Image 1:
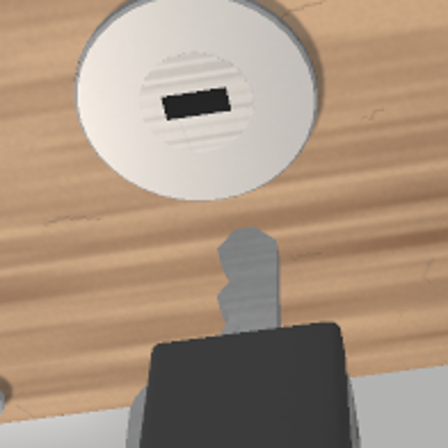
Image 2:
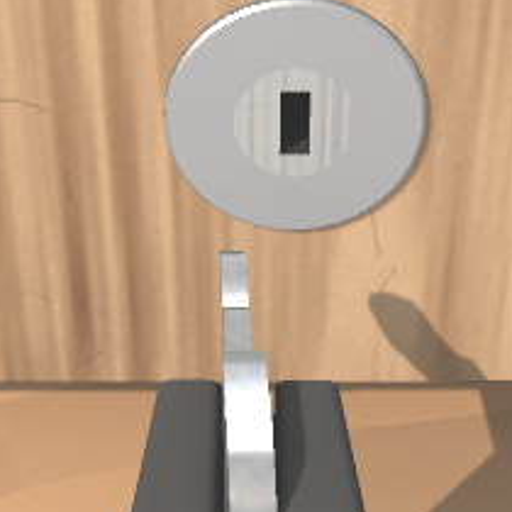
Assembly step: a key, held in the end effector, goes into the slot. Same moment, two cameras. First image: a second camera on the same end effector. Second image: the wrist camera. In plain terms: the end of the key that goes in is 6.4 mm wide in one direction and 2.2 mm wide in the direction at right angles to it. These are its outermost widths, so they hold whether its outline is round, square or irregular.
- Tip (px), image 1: (246, 237)
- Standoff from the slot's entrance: 17.3 mm
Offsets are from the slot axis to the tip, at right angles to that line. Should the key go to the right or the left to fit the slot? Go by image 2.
It should go to the right.
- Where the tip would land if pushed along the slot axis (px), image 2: (233, 162)
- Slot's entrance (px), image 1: (196, 103)
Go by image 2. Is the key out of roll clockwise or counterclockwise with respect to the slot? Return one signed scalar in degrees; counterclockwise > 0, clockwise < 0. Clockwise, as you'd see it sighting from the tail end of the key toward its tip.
0
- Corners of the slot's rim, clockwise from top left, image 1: (160, 96), (226, 86), (231, 110), (166, 120)
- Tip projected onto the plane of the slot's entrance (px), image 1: (247, 145)
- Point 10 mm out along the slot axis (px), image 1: (192, 153)
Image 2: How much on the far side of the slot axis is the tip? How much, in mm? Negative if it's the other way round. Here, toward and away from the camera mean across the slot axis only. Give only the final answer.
4.5
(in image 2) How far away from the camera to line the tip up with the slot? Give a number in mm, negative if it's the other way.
-4.5
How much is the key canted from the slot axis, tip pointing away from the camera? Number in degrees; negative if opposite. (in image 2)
0
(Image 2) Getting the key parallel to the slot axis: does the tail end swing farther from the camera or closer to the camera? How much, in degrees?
0°
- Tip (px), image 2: (231, 259)
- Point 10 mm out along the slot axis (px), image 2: (297, 176)
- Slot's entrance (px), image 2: (295, 123)
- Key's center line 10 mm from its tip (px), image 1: (245, 294)
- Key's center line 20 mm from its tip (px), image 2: (241, 399)
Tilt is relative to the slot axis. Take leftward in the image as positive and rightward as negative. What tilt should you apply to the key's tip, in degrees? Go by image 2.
-3°
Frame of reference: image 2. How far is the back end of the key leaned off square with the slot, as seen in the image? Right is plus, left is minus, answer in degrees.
3°
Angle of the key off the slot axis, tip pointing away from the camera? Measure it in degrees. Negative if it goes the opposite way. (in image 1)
3
